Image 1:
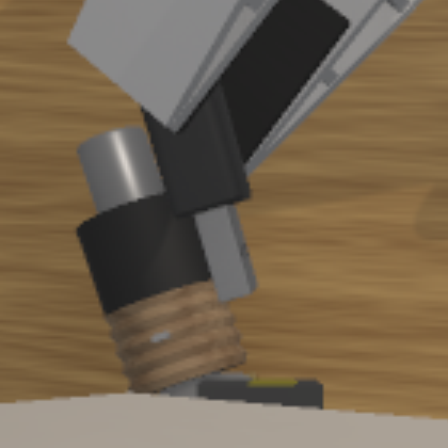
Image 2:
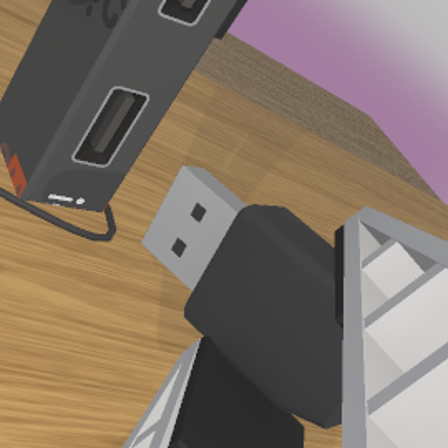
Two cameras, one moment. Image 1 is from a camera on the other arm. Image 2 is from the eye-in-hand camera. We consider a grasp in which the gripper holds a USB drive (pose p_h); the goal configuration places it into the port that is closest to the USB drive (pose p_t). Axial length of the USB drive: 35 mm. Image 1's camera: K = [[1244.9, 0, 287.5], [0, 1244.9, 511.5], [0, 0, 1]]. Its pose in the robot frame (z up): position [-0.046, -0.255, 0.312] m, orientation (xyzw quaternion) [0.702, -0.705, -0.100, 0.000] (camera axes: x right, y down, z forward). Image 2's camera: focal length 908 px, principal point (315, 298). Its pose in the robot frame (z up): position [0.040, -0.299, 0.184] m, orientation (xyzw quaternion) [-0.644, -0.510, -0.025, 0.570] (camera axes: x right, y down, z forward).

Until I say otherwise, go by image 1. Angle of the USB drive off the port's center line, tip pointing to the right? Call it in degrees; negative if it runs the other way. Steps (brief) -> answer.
Tip at (239, 295)
20 mm back along its center line: (197, 150)
If it were straight, that would be at (239, 148)
The difference has a component of 41.0 px to the left
At about 7.37 px/mm, that's 41.0 / 7.37 = 5.6 mm
Its tail end leans asin(5.6 / 20) = 16° that way, so its tip points to the right
So: 16
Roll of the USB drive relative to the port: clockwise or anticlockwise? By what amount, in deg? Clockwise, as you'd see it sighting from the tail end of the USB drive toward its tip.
5° clockwise
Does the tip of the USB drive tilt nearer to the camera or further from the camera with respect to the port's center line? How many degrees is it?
11° further
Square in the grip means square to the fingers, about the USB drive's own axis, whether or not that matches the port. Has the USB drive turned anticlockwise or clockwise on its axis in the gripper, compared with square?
anticlockwise
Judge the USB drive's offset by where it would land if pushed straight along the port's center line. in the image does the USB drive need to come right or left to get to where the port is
right
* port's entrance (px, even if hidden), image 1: (268, 398)
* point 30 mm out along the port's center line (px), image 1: (268, 180)
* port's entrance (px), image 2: (110, 128)
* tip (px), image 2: (171, 204)
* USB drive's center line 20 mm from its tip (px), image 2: (276, 299)
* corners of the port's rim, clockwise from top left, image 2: (114, 87), (148, 96), (105, 165), (72, 159)
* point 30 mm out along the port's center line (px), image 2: (186, 296)
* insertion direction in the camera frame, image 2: [-0.41, -0.75, 0.51]
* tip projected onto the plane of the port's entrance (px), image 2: (136, 131)
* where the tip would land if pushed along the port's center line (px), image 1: (240, 398)
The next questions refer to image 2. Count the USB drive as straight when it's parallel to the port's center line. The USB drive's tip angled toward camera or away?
toward
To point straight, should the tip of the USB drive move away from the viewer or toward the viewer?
away
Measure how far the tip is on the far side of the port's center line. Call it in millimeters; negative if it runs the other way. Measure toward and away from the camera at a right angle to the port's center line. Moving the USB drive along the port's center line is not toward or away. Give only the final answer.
2.6
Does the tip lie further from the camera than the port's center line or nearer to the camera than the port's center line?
further
